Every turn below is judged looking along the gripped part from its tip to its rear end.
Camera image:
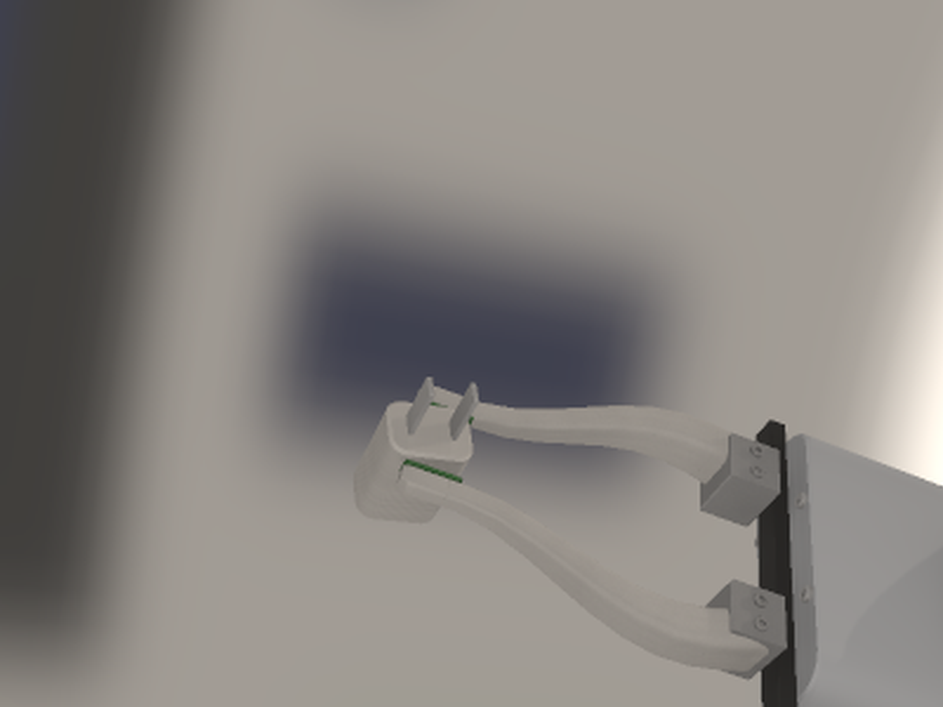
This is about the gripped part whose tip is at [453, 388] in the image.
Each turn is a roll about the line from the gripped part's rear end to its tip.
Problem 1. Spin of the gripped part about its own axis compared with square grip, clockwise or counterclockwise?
counterclockwise
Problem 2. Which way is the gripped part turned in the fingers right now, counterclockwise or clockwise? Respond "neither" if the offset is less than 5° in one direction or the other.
counterclockwise
